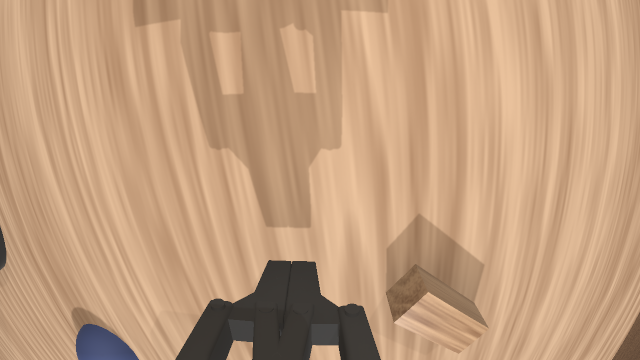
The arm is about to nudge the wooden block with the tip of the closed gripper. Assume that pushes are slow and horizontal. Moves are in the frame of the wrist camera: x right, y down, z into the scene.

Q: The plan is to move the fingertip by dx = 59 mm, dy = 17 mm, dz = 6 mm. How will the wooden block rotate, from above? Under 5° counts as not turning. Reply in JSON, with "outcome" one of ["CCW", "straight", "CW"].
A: {"outcome": "CW"}
